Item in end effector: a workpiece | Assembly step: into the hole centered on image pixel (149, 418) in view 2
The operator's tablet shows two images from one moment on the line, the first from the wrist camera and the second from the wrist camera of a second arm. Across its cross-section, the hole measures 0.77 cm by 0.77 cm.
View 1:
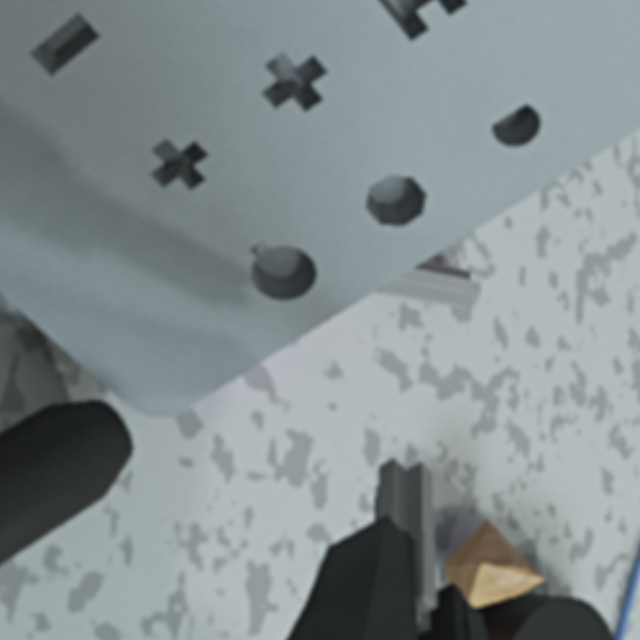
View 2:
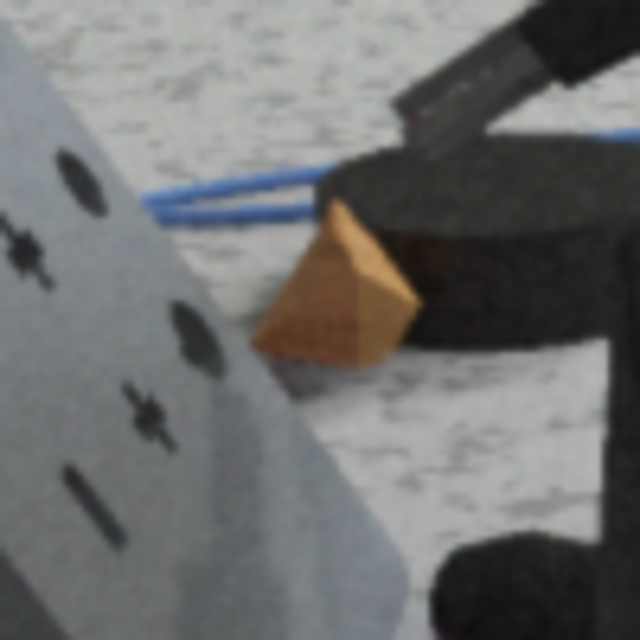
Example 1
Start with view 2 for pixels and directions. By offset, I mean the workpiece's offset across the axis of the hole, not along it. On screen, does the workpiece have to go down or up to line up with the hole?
Down
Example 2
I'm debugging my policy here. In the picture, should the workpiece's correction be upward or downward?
Downward
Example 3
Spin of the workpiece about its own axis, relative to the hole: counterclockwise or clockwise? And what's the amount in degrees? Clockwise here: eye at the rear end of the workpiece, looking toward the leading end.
0.2 degrees counterclockwise
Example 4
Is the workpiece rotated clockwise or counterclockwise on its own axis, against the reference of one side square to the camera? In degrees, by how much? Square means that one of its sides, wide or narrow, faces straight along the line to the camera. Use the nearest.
Hard to tell from this view: somewhere between 12.0 degrees clockwise and 28.0 degrees counterclockwise. I'd look again from closer, or from another side.
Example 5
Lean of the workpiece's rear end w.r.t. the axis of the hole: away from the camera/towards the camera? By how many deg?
8.2 degrees towards
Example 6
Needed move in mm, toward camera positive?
42.6 mm
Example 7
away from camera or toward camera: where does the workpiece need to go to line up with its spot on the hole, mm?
toward camera, 42.6 mm
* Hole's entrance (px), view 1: (179, 164)
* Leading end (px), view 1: (403, 477)
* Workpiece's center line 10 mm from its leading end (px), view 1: (403, 527)
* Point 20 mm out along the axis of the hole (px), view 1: (162, 252)
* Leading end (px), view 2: (411, 130)
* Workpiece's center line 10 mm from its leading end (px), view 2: (490, 78)
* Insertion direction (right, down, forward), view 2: [-0.78, 0.53, 0.34]
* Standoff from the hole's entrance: 22.2 mm
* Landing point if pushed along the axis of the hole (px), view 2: (232, 250)
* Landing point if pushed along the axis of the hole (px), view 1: (392, 367)
